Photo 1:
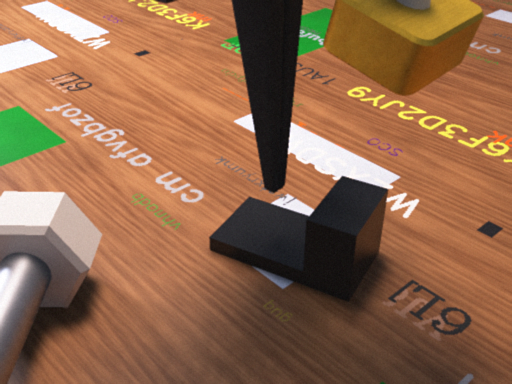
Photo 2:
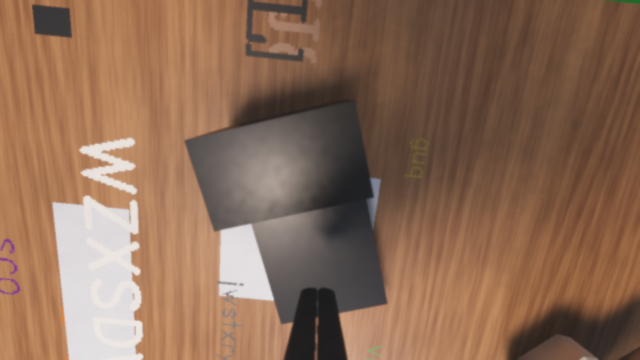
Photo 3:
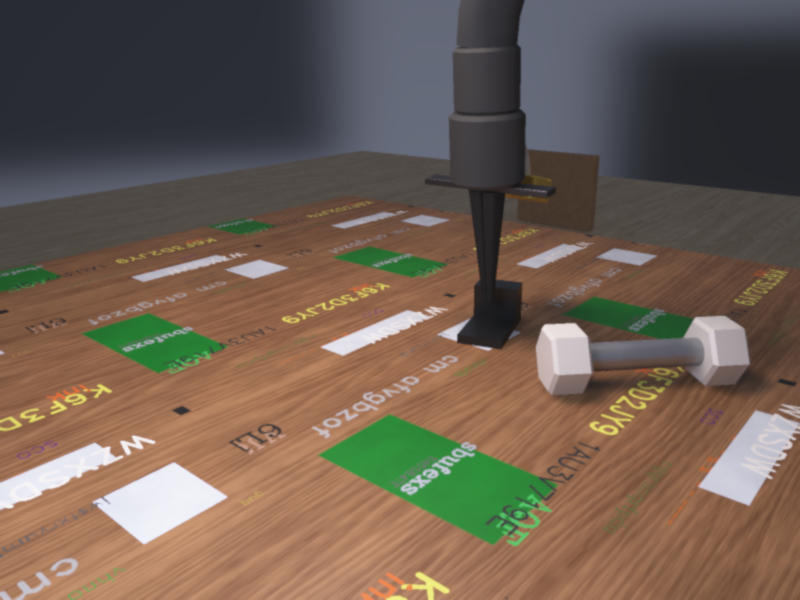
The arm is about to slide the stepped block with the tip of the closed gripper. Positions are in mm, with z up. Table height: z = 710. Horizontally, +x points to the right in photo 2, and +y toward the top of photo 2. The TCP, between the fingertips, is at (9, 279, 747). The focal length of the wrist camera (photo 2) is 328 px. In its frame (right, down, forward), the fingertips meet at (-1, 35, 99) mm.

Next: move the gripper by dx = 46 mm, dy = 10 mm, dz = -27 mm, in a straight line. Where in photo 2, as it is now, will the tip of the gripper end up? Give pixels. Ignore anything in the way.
(441, 229)

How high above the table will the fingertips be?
11 mm

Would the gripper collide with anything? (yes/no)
no
